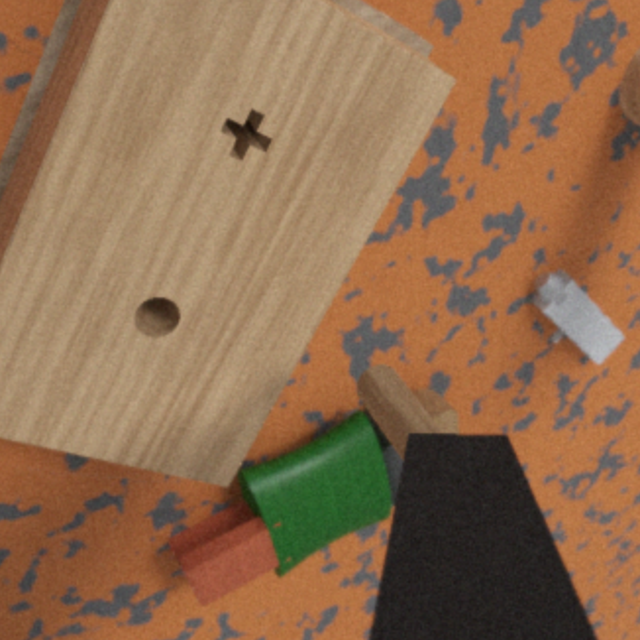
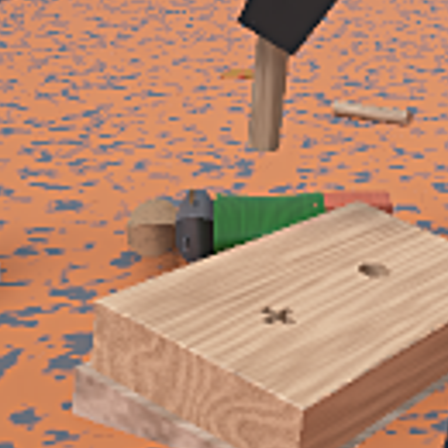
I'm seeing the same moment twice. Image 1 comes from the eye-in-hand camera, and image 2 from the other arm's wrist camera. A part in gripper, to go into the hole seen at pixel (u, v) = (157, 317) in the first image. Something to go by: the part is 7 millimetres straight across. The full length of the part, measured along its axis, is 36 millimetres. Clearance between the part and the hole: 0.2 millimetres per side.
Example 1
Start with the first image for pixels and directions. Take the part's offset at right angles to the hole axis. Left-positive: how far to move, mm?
25 mm
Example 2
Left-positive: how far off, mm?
-25 mm
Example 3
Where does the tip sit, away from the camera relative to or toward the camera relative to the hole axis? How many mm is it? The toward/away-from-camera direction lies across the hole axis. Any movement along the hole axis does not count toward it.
Away, 14 mm
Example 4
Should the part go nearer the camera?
Yes
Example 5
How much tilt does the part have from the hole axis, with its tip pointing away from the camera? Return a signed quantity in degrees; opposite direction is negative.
1
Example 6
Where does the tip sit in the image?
x=377, y=383
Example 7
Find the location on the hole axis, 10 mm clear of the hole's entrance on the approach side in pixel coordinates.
x=169, y=349
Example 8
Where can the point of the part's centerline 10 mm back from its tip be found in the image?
x=402, y=418
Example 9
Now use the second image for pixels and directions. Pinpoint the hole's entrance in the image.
x=374, y=270
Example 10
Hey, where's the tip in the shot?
x=263, y=145
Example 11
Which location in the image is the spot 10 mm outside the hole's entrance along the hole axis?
x=381, y=231
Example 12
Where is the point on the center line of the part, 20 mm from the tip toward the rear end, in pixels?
x=271, y=60
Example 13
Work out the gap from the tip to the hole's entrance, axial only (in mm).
24 mm
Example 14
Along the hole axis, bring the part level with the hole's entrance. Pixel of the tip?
x=251, y=240
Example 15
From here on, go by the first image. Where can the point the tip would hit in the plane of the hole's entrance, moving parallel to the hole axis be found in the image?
x=328, y=310
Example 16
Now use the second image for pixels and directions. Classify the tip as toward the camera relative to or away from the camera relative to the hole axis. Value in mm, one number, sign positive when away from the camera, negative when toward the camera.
7
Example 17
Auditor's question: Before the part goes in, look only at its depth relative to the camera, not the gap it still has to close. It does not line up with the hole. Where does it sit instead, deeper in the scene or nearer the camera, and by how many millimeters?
Deeper in the scene, 7 mm
